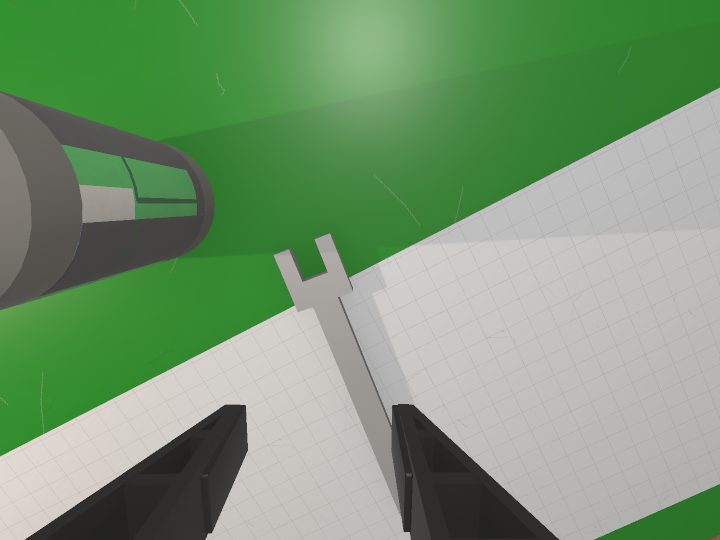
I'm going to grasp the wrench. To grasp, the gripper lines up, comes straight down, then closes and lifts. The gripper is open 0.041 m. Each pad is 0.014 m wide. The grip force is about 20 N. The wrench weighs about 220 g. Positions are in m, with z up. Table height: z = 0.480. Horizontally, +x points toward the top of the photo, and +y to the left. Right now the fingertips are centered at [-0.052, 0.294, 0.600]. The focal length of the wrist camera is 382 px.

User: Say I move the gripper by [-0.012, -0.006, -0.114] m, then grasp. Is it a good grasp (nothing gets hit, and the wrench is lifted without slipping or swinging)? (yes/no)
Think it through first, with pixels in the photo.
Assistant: Open fingertips: [311, 333] and [382, 333]
Their height above the table: 0.006 m
Way in: clear.
The fingers overlap it by 0.003 m from their tips.
Width at the pads: 0.020 m
Once gripped, the pads press on it head-on.
Weight: about 220 g
Center of mass: [355, 372], 0.027 m horizontally from the middle of where it's gripped
The pads can hold that.
Answer: yes

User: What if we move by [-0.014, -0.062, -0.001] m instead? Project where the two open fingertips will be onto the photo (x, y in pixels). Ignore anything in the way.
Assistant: [462, 468] and [600, 467]

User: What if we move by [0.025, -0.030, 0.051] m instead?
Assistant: [350, 473] and [635, 472]

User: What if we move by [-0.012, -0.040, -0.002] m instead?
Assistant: [385, 457] and [523, 457]

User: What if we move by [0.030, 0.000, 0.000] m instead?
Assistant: [241, 326] and [393, 326]

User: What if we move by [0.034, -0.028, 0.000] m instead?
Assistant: [345, 309] and [496, 310]

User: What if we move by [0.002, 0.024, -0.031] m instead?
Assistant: [204, 374] and [317, 374]

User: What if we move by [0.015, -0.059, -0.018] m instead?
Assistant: [440, 351] and [565, 351]
